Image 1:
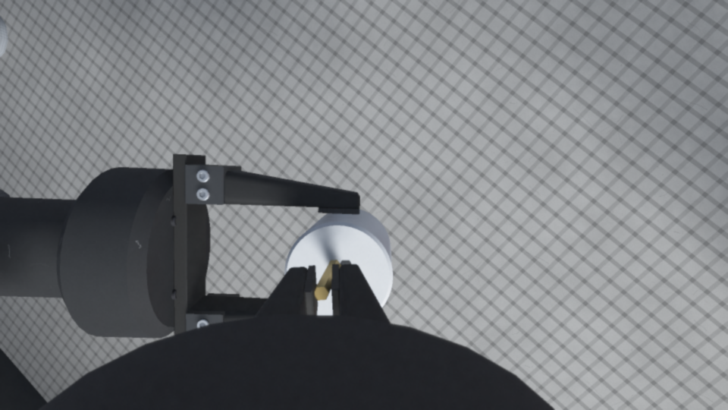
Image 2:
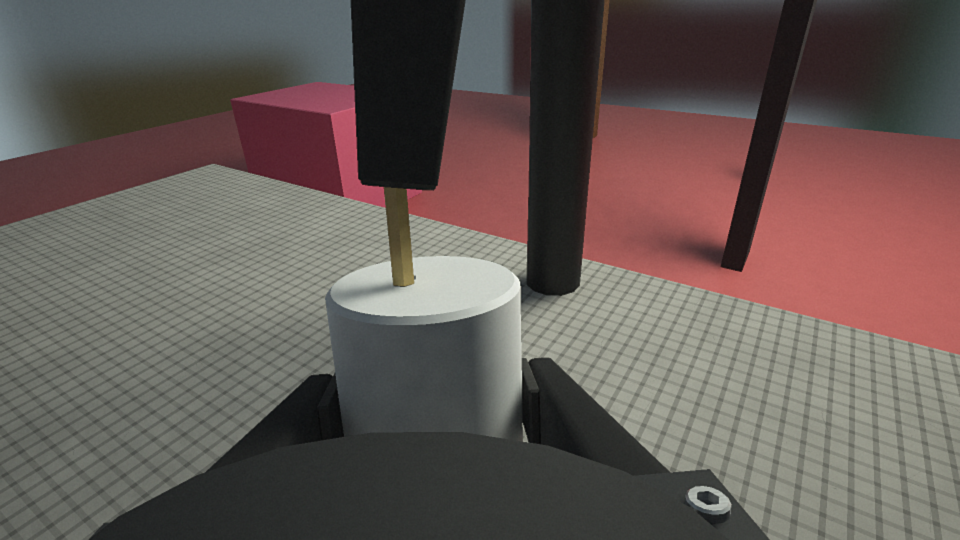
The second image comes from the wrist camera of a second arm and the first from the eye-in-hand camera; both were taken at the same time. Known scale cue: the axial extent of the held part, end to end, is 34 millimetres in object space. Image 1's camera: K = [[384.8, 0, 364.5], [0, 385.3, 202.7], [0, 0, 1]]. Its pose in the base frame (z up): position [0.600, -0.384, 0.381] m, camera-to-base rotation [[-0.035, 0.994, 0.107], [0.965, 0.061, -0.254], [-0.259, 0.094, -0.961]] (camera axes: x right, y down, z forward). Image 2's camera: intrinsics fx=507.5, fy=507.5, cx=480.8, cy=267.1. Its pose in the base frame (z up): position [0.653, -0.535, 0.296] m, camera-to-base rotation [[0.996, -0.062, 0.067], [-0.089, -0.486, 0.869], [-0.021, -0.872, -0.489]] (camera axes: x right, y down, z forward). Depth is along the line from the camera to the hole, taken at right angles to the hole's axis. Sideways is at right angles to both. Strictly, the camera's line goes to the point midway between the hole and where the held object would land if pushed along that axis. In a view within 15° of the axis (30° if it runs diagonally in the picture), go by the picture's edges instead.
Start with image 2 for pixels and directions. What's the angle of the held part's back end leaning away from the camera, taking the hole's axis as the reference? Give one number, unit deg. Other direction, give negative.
0

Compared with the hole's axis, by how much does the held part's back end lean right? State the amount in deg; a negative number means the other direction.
0

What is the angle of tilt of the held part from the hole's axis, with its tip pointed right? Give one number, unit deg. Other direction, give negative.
0

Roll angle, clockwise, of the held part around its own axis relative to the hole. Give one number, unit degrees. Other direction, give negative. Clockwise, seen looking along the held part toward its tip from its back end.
-5

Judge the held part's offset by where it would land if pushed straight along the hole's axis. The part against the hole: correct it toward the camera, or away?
away

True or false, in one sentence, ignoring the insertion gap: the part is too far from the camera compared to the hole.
False, it is not too far from the camera.
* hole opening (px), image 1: [345, 266]
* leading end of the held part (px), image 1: [334, 265]
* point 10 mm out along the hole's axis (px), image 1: [343, 273]
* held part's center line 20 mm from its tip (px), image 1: [327, 280]
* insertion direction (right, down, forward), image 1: [0.05, -0.11, 0.99]
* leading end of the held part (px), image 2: [403, 283]
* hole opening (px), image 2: [405, 278]
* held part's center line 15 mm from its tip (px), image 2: [397, 219]
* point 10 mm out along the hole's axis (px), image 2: [401, 237]
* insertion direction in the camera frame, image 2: [0.04, 0.95, 0.30]
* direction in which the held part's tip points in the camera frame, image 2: [0.04, 0.95, 0.30]
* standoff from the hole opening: 0 mm
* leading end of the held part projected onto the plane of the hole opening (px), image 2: [403, 284]
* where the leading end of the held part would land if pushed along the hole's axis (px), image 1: [334, 265]
